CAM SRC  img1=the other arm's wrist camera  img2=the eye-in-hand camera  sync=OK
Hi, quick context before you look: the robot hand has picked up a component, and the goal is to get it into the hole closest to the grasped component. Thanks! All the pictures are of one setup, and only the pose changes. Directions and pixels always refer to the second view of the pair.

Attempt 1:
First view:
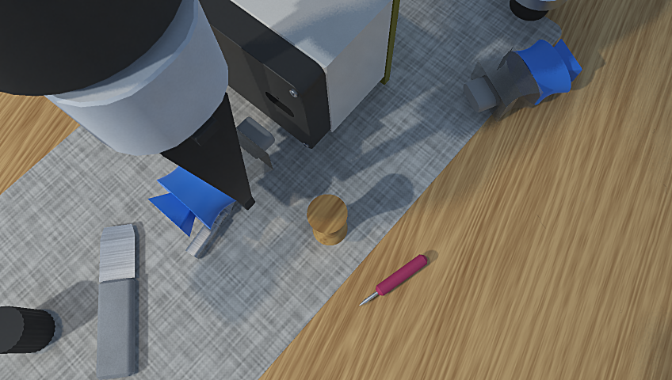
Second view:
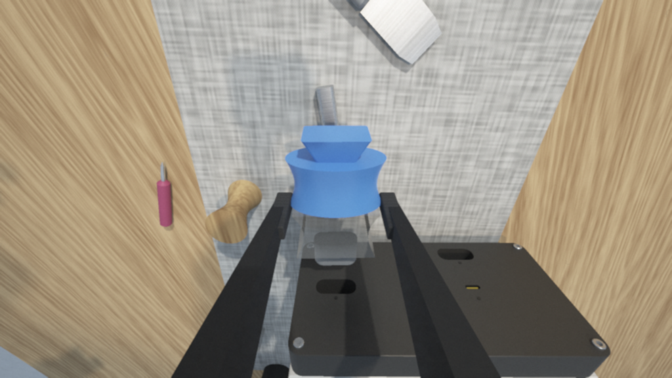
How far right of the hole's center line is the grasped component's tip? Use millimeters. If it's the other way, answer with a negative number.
-0.3

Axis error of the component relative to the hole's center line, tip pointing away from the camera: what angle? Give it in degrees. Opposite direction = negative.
4

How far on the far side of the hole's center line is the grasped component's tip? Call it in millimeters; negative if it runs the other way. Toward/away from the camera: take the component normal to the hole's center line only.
4.9

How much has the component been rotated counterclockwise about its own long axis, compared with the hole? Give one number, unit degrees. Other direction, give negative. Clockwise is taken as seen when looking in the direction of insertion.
1

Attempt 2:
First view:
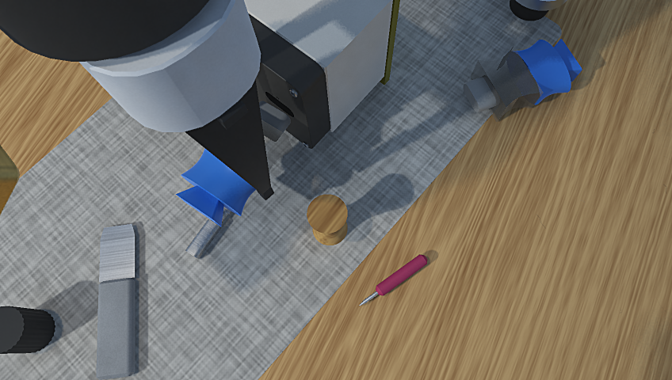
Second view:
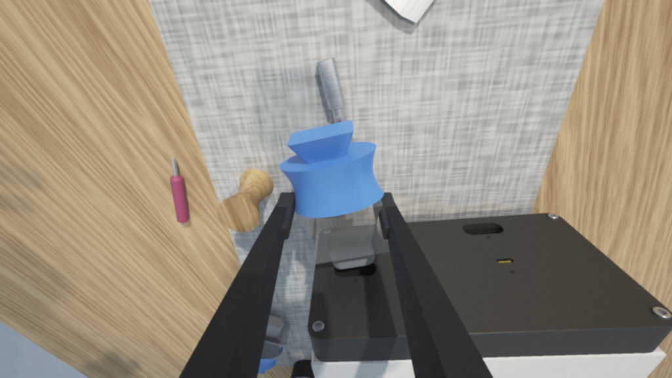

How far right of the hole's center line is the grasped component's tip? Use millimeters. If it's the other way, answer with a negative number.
-0.2

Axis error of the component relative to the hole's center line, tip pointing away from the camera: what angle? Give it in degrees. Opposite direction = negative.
0

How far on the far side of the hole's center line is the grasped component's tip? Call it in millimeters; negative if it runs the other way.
2.4

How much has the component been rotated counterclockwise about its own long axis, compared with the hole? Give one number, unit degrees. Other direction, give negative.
2

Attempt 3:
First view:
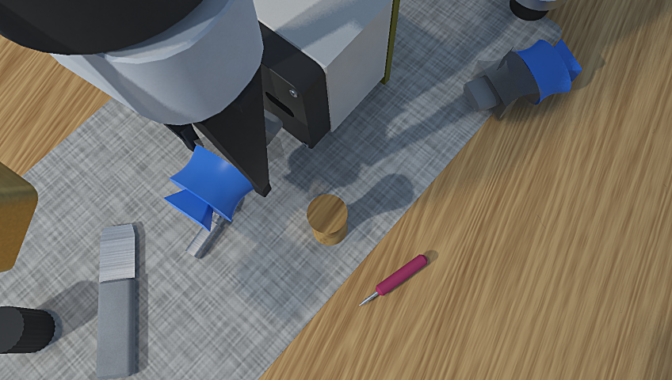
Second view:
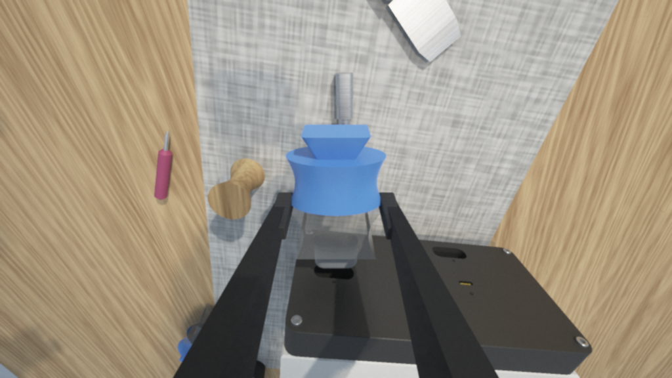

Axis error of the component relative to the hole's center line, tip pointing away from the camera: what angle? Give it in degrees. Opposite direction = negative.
3

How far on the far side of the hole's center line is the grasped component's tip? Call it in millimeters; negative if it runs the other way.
-2.4

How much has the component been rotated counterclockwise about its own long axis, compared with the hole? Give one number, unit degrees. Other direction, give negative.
0

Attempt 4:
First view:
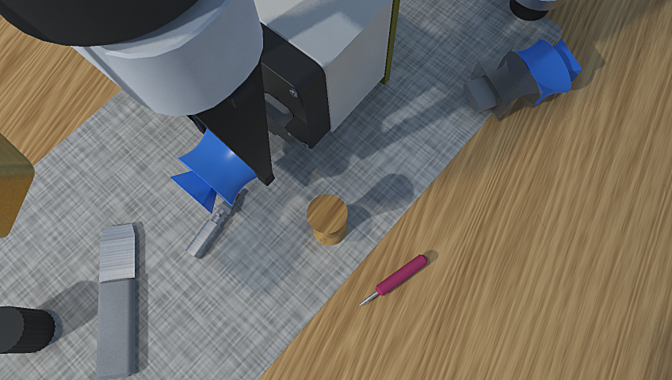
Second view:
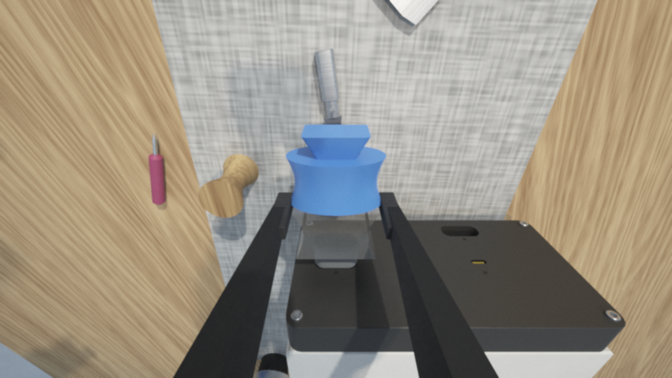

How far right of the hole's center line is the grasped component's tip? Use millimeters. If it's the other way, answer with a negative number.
0.0

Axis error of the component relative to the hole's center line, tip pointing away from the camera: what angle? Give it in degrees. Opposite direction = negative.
0

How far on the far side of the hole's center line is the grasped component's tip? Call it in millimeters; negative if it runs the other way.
0.0

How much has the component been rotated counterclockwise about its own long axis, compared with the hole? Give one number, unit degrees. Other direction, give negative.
0

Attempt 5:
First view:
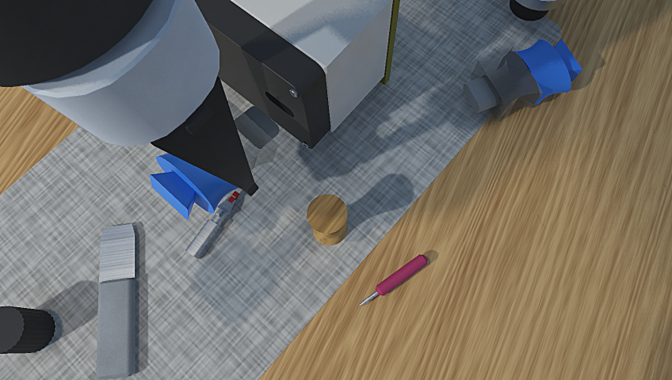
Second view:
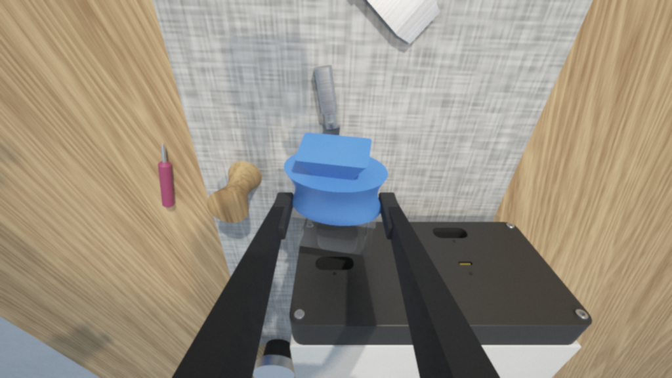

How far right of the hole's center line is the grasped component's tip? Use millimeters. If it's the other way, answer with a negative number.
1.7

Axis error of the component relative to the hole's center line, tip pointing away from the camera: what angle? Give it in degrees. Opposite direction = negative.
16

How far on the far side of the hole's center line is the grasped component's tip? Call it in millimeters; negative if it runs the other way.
4.5

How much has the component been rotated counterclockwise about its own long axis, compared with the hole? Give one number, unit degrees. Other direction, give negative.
-10
